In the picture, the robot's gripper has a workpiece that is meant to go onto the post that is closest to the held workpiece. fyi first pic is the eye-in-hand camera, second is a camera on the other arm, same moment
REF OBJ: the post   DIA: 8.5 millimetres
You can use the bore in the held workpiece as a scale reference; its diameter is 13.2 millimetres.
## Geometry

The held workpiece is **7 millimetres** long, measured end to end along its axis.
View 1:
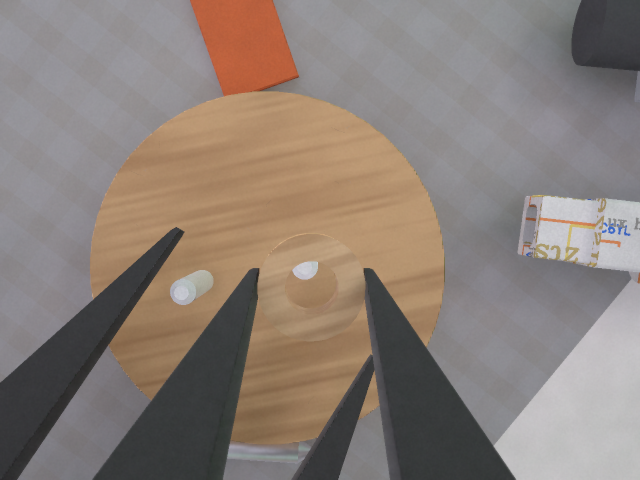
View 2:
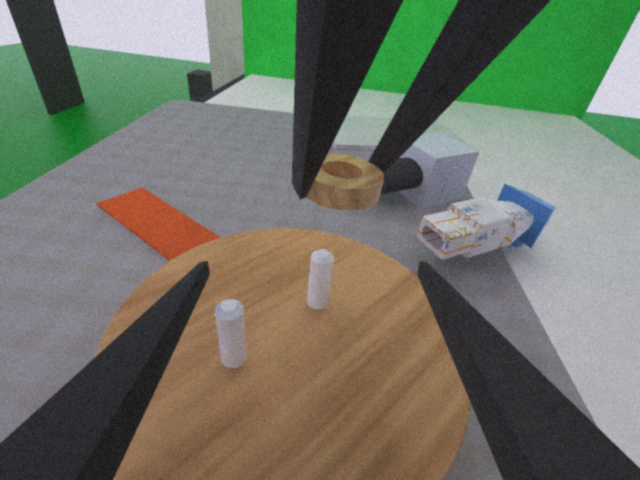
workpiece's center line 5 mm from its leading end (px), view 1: (311, 286)
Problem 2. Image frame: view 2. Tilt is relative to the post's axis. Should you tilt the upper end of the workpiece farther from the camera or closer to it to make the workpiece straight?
closer
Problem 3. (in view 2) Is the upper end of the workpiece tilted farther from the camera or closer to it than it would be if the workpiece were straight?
farther
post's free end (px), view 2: (322, 252)
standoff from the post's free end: 26.2 mm
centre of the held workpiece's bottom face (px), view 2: (338, 190)
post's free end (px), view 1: (304, 267)
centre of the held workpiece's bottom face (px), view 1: (310, 283)
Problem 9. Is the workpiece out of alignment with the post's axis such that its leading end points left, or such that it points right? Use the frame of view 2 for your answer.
left
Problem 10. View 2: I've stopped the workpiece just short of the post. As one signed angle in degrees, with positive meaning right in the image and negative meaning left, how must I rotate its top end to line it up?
-3°
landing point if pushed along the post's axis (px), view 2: (330, 252)
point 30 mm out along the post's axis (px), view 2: (331, 179)
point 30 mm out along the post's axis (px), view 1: (300, 281)
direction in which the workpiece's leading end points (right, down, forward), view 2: [-0.13, 0.81, 0.57]
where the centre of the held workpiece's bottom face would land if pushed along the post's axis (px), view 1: (312, 270)
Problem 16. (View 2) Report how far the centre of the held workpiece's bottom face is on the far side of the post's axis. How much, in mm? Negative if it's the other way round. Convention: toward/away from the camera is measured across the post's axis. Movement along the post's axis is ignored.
0.6
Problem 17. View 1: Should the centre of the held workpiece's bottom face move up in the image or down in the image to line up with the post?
up
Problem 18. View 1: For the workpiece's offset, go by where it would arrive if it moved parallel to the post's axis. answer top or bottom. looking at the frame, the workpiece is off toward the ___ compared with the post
bottom
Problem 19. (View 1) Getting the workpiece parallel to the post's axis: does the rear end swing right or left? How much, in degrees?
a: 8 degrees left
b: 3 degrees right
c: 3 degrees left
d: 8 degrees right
c
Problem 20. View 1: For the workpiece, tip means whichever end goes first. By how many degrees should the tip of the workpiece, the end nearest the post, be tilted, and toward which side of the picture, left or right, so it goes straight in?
3° to the right
